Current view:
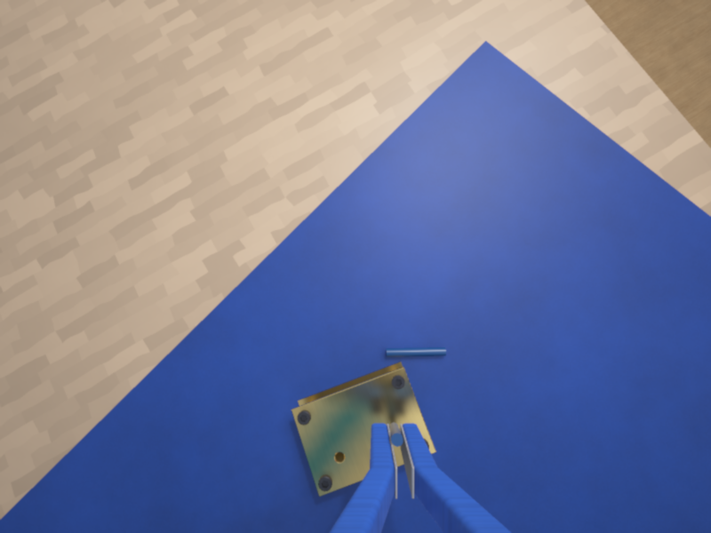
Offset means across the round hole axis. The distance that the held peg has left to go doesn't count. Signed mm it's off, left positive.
-26.4 mm
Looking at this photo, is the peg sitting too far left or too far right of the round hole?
It's sitting too far right.
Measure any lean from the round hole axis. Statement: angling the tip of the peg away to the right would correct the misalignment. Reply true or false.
false
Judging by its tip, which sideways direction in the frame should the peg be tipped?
Left
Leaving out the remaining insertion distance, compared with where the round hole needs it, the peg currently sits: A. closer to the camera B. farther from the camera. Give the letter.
A
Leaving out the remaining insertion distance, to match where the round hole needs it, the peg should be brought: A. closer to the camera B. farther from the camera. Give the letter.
B
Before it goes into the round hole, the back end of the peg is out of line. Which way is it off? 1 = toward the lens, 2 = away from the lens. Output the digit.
1
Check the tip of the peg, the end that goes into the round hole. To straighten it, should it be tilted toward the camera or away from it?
Toward the camera
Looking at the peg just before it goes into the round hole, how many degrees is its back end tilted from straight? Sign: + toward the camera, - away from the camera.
+13°
